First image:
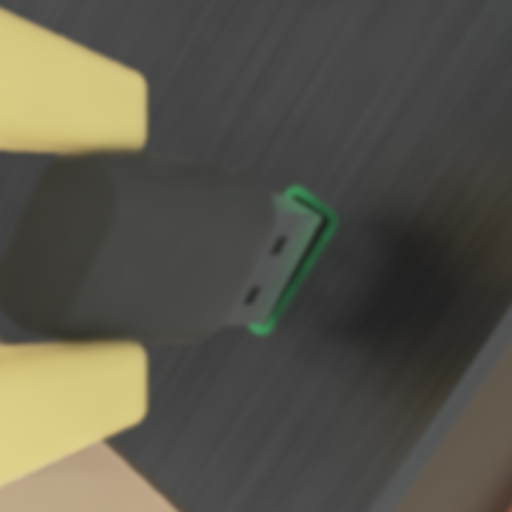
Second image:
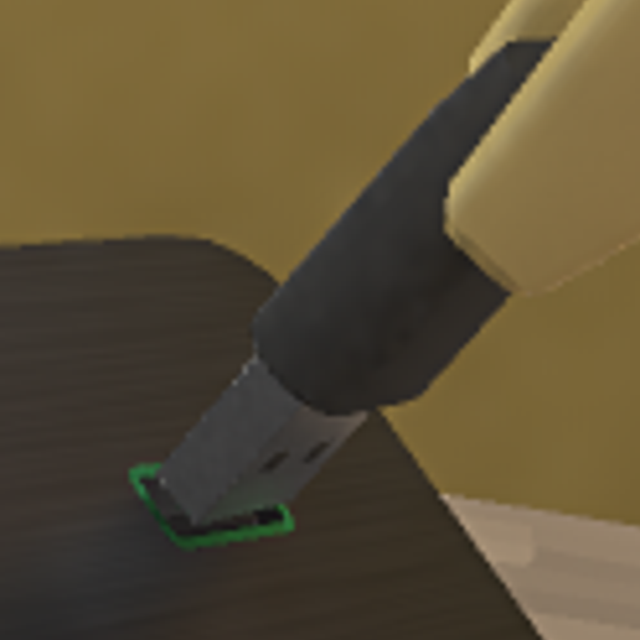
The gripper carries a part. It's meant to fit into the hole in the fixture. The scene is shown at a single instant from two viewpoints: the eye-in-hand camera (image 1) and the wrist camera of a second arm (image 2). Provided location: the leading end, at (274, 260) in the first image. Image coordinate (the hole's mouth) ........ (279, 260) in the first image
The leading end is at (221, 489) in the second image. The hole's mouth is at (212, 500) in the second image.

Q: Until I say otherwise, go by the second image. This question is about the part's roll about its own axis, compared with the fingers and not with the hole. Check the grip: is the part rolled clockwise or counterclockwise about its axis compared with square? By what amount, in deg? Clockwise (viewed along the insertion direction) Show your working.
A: Across its leading end, its midline runs from (199, 463) to (243, 515)
Square in the fingers, that would run from (193, 469) to (248, 510)
So it's rolled about 30° clockwise
Answer: 30 degrees clockwise
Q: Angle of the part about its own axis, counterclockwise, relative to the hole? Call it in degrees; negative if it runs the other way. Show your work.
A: Across its leading end, its midline runs from (199, 463) to (243, 515)
Matched to the hole, that would run from (201, 463) to (241, 516)
So it's rolled about 4° counterclockwise
Answer: 4
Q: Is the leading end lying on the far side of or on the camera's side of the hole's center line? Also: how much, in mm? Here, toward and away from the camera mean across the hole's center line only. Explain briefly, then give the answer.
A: The second image: leading end at (221, 489), hole at (212, 500)
The first image: leading end at (274, 260), hole at (279, 260)
Let g be the gap along the axis, d the offset away from the second image's camera, and s the offset downward in the second image
s ≈ -0.1 mm
In the second image it looks 0.9 mm out along the axis: 0.87 g + 0.5 d = 0.9
In the first image it looks 0.1 mm across the axis (down is positive): 1.0 d - 0.08 s = 0.1
Solving: g = 1.0 mm, d = 0.1 mm
Answer: 0.1 mm to the far side
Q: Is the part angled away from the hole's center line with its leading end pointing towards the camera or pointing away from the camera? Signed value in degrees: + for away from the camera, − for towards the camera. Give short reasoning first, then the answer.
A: Leading end at (221, 489)
20 mm back along its center line: (409, 276)
If it were straight, that would be at (418, 291)
The difference has a component of 5.7 px away from the camera
At about 6.95 px/mm, that's 5.7 / 6.95 = 0.8 mm
Its back end leans asin(0.8 / 20) = 2° that way, so its leading end points towards the camera
Answer: -2
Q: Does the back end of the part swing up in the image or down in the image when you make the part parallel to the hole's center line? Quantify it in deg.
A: 3 degrees down
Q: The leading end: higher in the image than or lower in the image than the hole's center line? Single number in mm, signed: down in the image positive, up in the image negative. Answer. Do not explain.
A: -0.1
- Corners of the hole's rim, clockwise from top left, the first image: (294, 192), (332, 220), (263, 328), (227, 299)
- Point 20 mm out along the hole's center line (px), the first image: (165, 240)
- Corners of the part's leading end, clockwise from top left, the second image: (150, 474), (247, 452), (289, 504), (194, 528)
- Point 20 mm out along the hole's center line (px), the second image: (409, 303)
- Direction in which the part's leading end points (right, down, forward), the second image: [-0.56, 0.71, 0.42]
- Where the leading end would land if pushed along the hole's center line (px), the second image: (212, 498)
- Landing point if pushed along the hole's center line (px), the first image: (279, 261)
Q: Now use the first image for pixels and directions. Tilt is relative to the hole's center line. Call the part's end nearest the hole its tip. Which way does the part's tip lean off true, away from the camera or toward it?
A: Away
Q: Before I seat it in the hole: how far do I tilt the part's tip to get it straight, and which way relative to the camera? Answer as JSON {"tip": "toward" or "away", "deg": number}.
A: {"tip": "toward", "deg": 3}
